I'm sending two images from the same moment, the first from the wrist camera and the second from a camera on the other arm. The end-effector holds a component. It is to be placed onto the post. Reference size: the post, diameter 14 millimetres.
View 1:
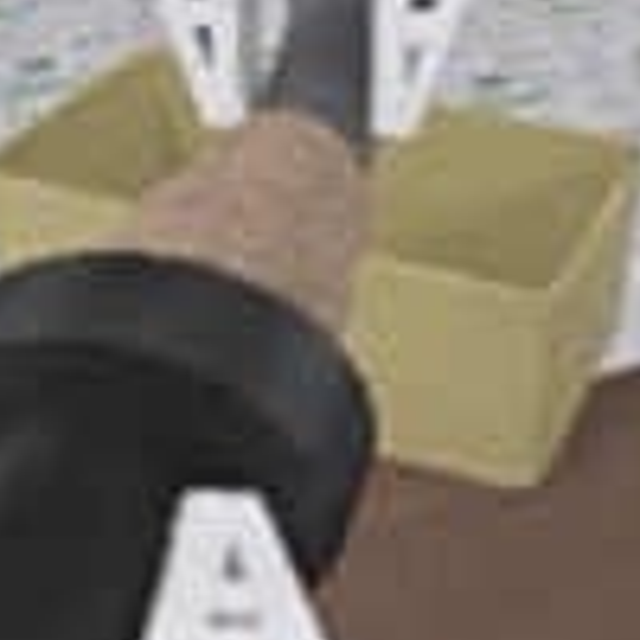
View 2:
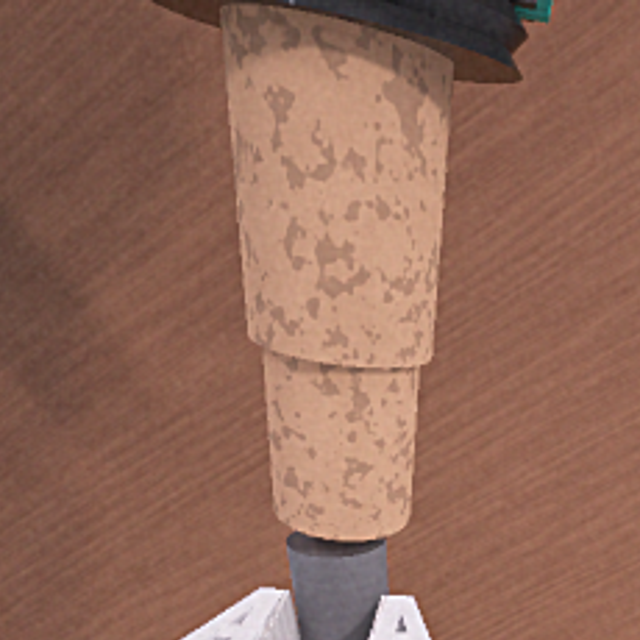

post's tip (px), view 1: (303, 184)
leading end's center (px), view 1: (287, 201)
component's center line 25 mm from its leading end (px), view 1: (227, 295)
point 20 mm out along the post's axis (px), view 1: (282, 269)
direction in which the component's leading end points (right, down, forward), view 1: [0.12, -0.59, 0.80]
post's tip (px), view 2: (336, 538)
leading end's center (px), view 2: (343, 512)
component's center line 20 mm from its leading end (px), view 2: (343, 357)
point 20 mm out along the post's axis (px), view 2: (320, 387)
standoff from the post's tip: 3.8 mm
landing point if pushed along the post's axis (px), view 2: (346, 538)
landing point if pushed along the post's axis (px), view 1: (290, 186)
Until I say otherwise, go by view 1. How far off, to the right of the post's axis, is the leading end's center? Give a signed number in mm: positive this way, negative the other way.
-1.2
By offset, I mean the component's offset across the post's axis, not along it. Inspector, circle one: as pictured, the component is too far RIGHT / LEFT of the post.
Left
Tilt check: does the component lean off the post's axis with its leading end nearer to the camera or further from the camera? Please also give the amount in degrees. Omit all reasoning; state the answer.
further, 2.4 degrees
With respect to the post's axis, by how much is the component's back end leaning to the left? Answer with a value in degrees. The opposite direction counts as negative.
7.0
